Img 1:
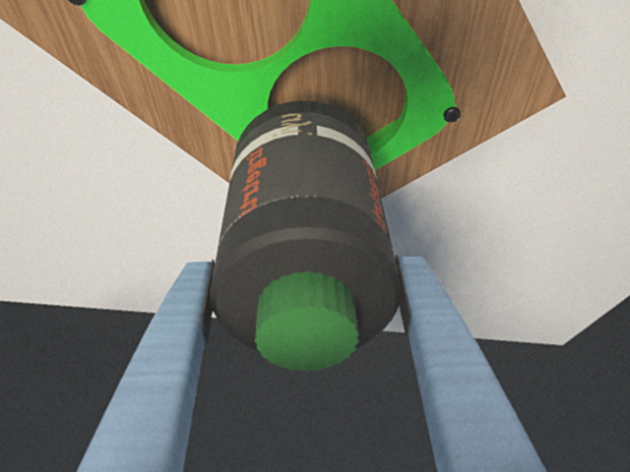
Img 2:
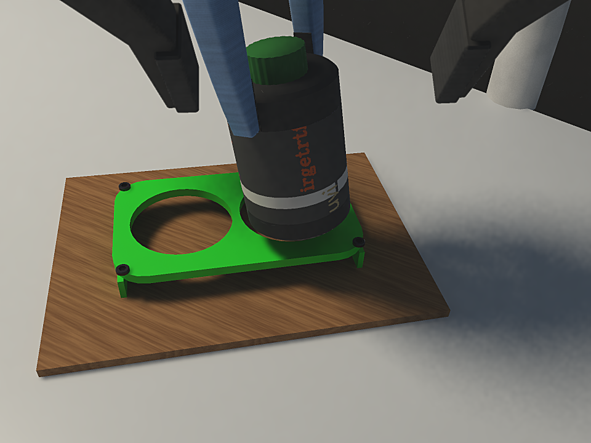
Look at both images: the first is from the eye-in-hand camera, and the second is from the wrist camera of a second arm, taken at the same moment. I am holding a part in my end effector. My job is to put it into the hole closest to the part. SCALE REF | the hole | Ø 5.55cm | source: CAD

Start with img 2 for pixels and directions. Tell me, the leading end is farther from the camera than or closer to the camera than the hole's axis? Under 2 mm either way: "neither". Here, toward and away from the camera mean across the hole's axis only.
Closer
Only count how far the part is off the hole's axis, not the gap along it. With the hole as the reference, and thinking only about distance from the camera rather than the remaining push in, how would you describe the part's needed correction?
Further from the camera
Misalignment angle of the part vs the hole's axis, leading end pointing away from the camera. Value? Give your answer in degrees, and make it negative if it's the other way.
-4
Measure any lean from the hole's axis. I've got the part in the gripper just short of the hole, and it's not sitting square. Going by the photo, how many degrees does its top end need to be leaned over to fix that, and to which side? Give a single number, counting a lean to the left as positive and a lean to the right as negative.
-10°
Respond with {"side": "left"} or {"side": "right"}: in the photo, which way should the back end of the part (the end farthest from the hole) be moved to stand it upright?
{"side": "right"}
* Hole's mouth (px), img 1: [337, 111]
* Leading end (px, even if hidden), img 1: [302, 161]
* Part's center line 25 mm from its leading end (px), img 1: [303, 198]
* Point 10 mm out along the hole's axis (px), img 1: [339, 127]
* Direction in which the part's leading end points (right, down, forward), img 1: [-0.03, -0.64, 0.76]
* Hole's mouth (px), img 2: [288, 208]
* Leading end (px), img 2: [299, 211]
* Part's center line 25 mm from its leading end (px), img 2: [293, 170]
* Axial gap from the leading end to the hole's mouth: 13.8 mm
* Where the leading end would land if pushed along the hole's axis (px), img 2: [298, 230]
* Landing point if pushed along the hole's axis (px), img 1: [302, 139]
